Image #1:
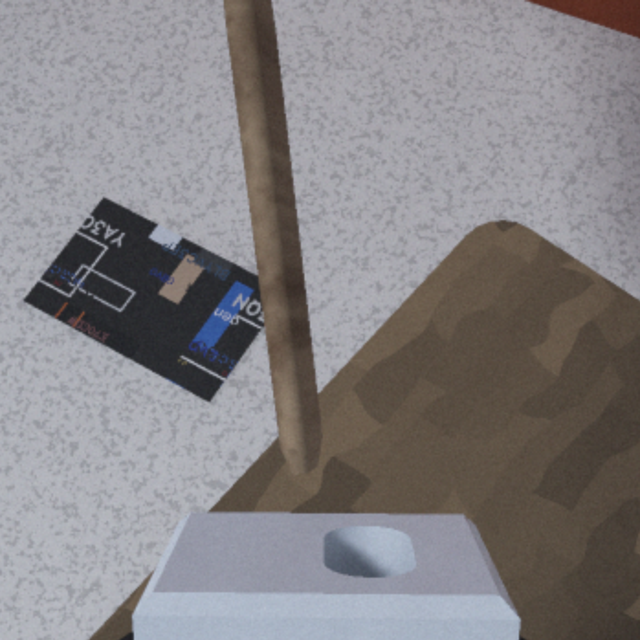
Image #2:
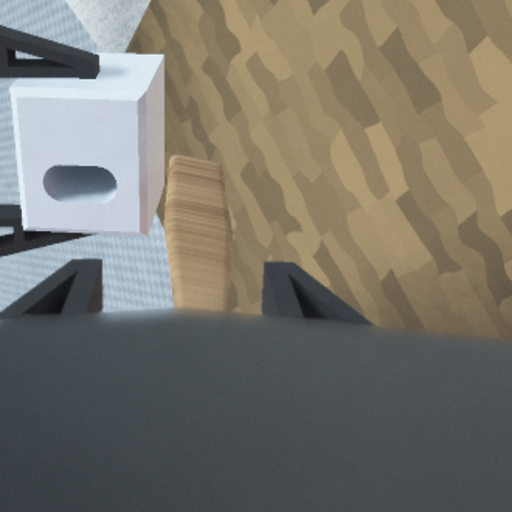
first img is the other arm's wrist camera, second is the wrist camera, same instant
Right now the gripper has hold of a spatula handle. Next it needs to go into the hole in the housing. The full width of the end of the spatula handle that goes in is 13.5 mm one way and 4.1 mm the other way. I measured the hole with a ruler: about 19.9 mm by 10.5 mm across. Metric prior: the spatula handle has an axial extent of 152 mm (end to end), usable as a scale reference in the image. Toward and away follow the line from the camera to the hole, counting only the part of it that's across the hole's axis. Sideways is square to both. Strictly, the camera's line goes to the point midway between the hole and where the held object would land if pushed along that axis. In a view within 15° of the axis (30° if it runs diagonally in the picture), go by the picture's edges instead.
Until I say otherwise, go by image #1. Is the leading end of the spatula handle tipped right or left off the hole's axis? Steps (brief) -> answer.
Leading end at [305, 470]
50 mm back along its center line: [258, 83]
If it were straight, that would be at [306, 73]
The difference has a component of 49.8 px left
At about 7.85 px/mm, that's 49.8 / 7.85 = 6.3 mm
Its back end leans asin(6.3 / 50) = 7° that way, so its leading end points right
Answer: Right

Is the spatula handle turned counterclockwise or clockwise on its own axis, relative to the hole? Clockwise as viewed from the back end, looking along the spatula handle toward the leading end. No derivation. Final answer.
Clockwise

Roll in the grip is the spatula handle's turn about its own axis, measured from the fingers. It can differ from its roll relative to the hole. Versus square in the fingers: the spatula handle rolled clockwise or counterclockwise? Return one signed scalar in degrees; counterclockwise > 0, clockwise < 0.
-11

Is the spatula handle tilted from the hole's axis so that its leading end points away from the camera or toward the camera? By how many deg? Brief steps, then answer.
If it were straight, the spatula handle would be seen about 77° from end-on
It's seen about 83° from end-on
Its back end leans 83 - 77 = 6° away from the camera, so its leading end points toward the camera
Answer: Toward, 6°

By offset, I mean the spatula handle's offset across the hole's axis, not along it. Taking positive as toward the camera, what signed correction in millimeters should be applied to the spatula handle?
+30.7 mm

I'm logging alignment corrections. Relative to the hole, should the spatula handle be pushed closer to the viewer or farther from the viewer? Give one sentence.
It should be pushed closer to the viewer.
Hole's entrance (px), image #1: [368, 549]
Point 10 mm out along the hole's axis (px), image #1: [371, 465]
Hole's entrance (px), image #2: [79, 184]
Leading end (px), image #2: [195, 162]
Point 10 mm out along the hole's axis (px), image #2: [71, 199]
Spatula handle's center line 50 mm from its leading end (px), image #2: [197, 220]
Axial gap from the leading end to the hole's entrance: 2.3 mm
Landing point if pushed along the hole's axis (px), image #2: [196, 159]
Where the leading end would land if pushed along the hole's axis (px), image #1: [305, 485]
